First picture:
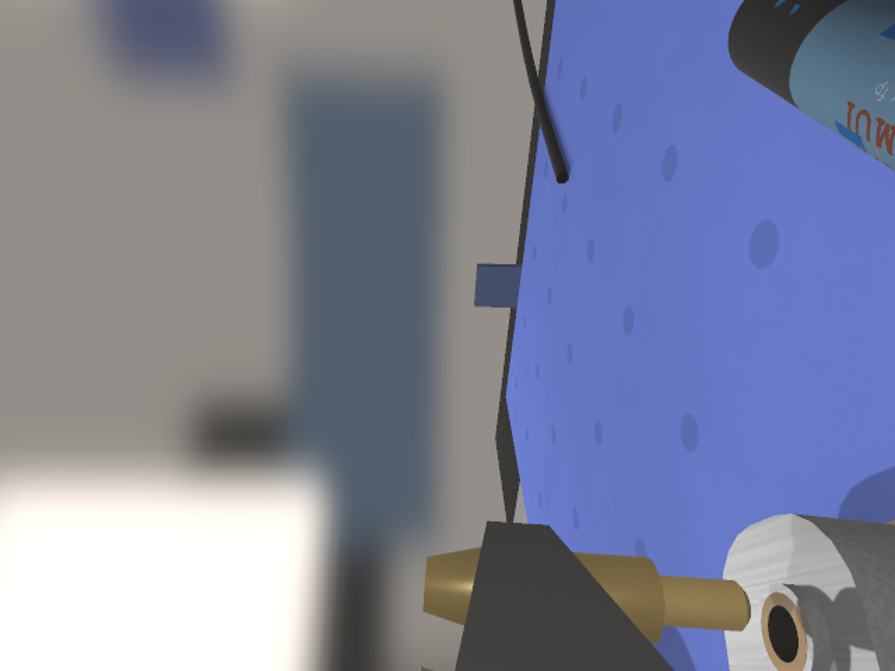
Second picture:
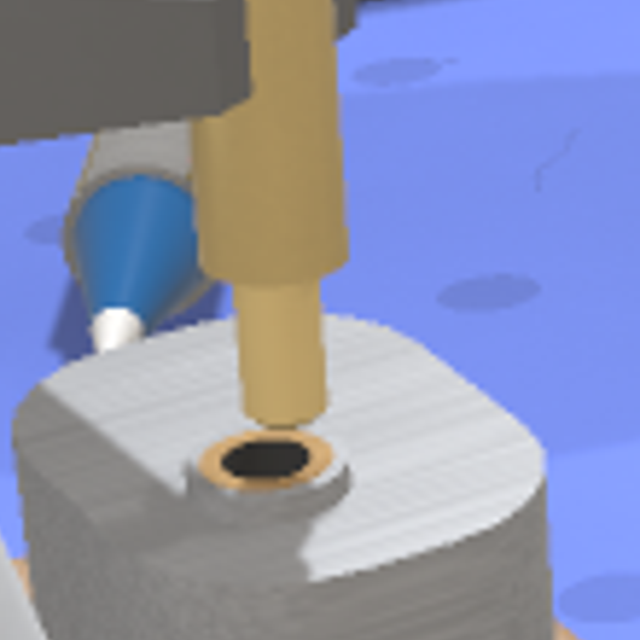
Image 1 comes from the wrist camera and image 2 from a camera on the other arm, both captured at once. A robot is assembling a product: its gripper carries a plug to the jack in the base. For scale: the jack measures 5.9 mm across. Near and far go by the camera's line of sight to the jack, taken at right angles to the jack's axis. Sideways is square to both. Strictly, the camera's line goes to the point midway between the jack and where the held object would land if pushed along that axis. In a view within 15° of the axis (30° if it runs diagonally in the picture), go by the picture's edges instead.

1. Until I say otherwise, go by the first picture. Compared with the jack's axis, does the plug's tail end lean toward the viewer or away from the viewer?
away

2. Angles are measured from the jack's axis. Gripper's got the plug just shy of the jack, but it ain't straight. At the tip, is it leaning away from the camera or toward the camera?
Toward

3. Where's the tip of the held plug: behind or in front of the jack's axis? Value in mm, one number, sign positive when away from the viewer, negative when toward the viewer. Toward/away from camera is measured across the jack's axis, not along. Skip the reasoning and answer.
1

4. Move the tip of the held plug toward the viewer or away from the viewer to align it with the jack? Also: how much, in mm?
1 mm toward

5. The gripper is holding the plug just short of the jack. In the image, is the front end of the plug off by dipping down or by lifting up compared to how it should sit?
up
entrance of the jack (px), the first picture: (782, 633)
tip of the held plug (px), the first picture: (742, 605)
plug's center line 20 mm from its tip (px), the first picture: (573, 594)
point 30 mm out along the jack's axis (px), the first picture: (524, 604)
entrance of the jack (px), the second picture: (266, 460)
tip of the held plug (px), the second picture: (286, 418)
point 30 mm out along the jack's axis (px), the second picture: (224, 26)
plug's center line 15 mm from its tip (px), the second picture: (270, 198)
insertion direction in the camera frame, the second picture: [0.03, 0.87, 0.50]
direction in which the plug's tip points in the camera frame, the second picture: [0.02, 0.89, 0.46]
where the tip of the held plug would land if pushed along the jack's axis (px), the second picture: (291, 472)
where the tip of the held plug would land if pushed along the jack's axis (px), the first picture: (775, 609)
